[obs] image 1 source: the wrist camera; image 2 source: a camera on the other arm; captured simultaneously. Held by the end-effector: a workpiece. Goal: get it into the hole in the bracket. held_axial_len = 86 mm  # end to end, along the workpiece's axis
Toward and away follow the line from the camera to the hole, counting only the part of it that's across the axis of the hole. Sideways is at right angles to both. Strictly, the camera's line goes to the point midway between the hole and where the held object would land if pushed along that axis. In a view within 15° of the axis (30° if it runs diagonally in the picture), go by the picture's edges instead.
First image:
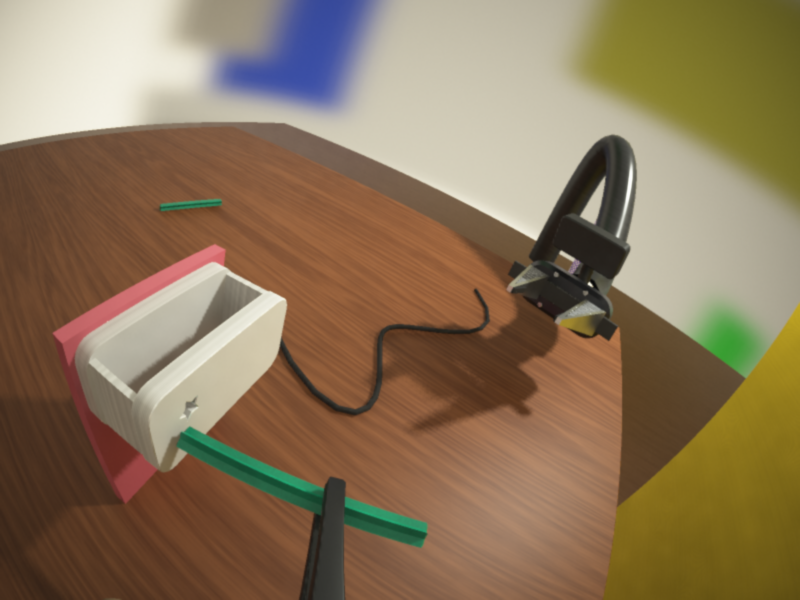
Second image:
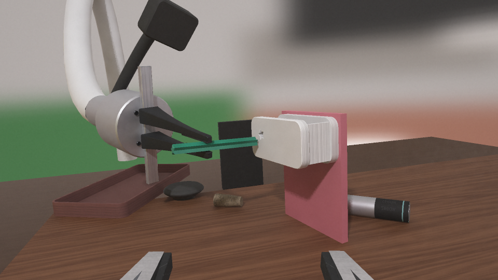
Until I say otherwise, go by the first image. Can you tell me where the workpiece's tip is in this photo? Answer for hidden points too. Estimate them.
[182, 437]

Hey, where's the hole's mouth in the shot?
[190, 408]

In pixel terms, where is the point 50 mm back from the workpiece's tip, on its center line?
[316, 500]

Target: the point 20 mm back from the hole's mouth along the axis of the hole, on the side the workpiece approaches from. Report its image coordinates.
[236, 439]

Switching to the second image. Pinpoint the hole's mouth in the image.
[261, 134]

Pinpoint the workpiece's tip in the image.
[256, 141]

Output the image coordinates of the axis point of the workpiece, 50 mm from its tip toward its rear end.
[210, 146]

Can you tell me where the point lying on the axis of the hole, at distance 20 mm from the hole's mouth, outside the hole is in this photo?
[242, 136]

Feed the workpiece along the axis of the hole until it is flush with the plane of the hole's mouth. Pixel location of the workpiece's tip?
[257, 141]

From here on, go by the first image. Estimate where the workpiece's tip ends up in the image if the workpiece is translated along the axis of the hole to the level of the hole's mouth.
[178, 434]

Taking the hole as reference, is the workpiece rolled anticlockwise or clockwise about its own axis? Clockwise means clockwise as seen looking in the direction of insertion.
Clockwise

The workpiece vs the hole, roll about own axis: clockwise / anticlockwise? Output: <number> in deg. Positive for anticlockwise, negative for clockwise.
-8

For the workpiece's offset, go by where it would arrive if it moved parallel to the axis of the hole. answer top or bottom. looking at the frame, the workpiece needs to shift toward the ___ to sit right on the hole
top

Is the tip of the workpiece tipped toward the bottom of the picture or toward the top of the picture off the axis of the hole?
Down

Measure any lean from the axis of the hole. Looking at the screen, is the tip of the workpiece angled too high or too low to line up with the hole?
Too low
